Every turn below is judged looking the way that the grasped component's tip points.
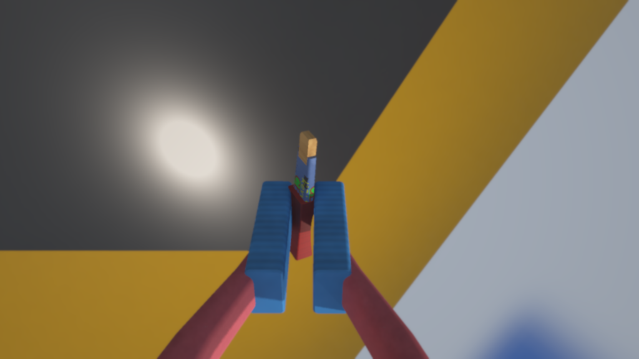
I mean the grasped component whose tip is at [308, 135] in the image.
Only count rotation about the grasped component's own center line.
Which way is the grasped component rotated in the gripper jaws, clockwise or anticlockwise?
Clockwise
